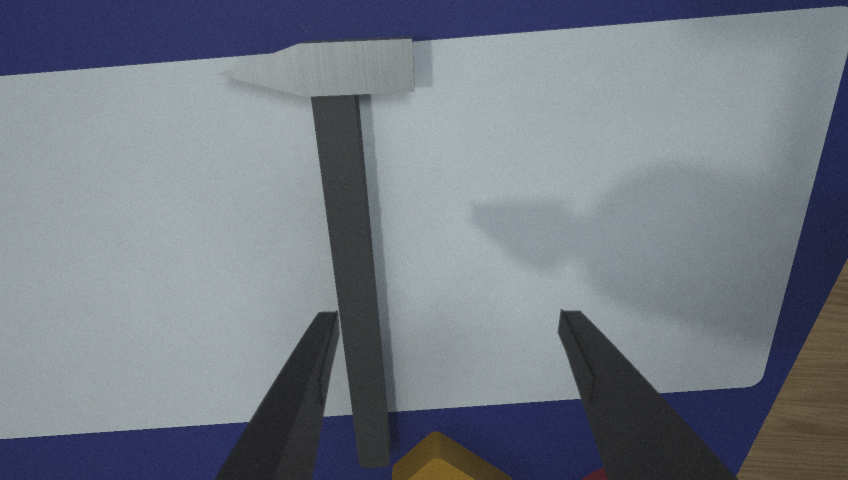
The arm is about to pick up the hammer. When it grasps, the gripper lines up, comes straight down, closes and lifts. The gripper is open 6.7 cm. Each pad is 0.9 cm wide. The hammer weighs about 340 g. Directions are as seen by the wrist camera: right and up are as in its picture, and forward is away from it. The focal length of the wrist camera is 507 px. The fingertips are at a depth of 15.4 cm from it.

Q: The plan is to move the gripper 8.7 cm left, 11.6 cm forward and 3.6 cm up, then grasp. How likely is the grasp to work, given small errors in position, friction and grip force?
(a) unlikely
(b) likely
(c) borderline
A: a
